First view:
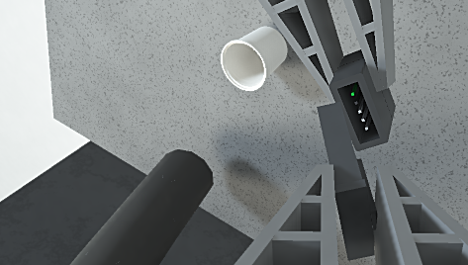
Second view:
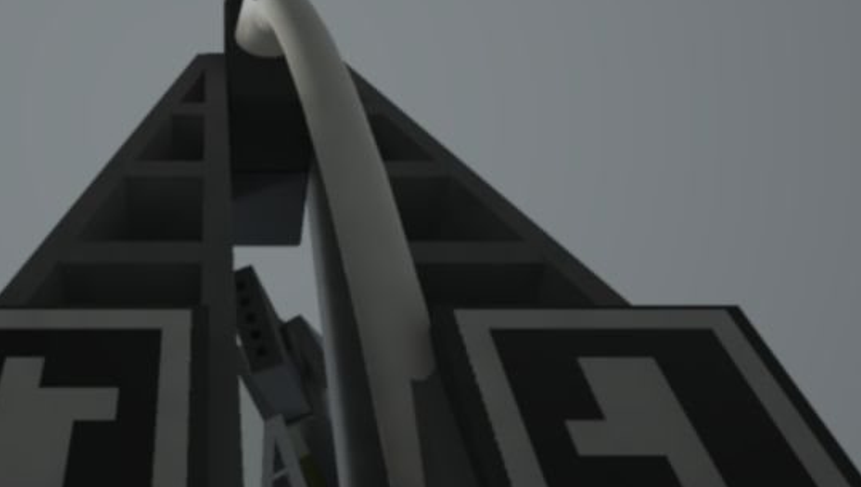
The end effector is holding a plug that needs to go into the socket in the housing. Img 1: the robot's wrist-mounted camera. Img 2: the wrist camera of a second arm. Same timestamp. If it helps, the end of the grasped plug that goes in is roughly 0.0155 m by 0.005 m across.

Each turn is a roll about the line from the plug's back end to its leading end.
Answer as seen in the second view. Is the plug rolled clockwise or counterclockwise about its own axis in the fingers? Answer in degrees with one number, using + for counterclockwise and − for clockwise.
-11

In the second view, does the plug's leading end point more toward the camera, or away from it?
toward

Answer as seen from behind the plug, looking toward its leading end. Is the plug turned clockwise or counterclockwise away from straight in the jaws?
counterclockwise

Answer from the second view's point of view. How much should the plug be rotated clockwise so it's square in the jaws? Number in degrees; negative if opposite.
-11

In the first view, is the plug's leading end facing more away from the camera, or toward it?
away
